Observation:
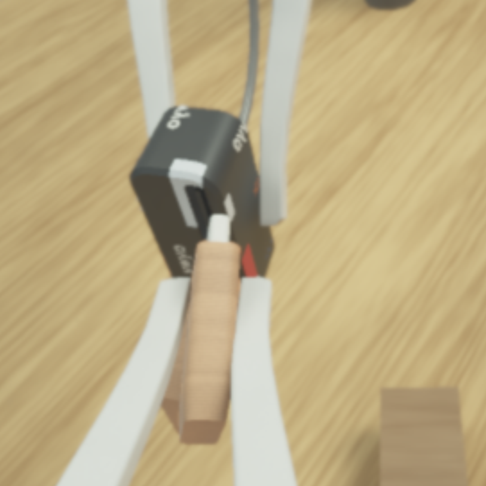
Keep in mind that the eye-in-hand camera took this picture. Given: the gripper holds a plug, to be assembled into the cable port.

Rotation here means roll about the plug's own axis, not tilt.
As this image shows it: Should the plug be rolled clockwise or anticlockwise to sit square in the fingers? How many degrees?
11 degrees anticlockwise
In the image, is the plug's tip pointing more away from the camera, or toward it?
away
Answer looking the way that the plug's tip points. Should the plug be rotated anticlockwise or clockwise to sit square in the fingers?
anticlockwise
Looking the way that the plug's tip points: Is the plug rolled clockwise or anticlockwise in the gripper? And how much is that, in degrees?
11 degrees clockwise
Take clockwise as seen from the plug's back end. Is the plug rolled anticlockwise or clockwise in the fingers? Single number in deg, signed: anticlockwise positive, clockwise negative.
-11
